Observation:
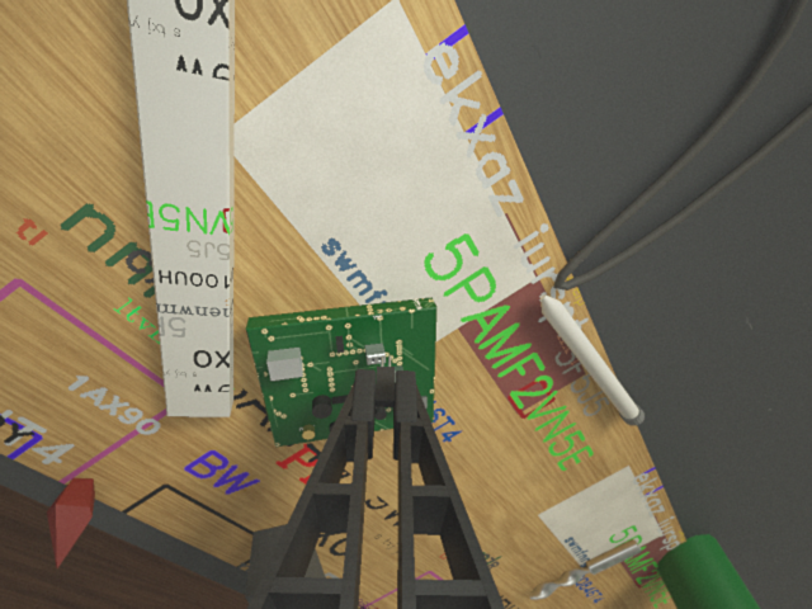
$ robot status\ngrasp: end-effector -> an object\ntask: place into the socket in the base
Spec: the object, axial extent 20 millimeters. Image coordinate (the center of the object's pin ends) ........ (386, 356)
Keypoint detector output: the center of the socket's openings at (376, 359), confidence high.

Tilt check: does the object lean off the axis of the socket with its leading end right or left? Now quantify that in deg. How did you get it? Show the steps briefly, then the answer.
Leading end at (386, 356)
20 mm back along its center line: (384, 403)
If it were straight, that would be at (396, 395)
The difference has a component of 13.4 px left
At about 3.2 px/mm, that's 13.4 / 3.2 = 4.2 mm
Its rear end leans asin(4.2 / 20) = 12° that way, so its leading end points right
Answer: Right, 12°
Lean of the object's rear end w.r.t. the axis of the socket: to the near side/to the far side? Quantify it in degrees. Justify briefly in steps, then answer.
Leading end at (386, 356)
20 mm back along its center line: (384, 403)
If it were straight, that would be at (396, 395)
The difference has a component of 6.0 px to the far side
At about 2.36 px/mm, that's 6.0 / 2.36 = 2.5 mm
Its rear end leans asin(2.5 / 20) = 7° that way, so its leading end points to the near side
Answer: Far side, 7°
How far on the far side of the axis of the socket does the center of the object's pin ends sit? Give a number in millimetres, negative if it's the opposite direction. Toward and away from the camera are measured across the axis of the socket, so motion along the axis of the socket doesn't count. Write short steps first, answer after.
Leading end at (386, 356), socket at (376, 359)
Gap along the axis ≈ 1.6 mm
Pushed straight in, it lands at (385, 354)
Its miss has a component of 3.2 px to the near side
Scale that way ≈ 2.22 px/mm
Offset = 3.2 / 2.22 = 1.4 mm
Answer: -1.4
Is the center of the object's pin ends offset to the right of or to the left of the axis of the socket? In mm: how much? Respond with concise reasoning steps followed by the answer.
Leading end at (386, 356), socket at (376, 359)
Gap along the axis ≈ 1.6 mm
Pushed straight in, it lands at (385, 354)
Its miss has a component of 9.9 px right
Scale that way ≈ 2.8 px/mm
Offset = 9.9 / 2.8 = 3.5 mm
Answer: Right, 3.5 mm
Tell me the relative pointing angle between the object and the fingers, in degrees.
0°
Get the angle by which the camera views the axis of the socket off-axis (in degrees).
38°
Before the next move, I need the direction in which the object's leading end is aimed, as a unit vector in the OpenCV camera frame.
[0.00, -0.63, 0.78]
